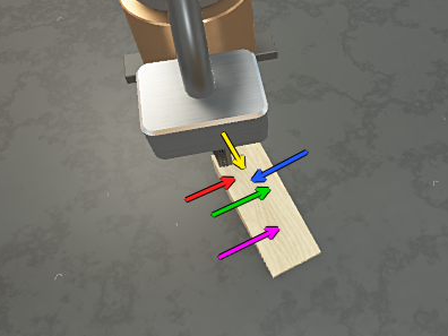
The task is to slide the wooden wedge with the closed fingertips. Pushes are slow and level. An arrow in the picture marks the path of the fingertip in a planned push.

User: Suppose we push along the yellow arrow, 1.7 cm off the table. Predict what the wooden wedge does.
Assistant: It slides along with almost no turn.
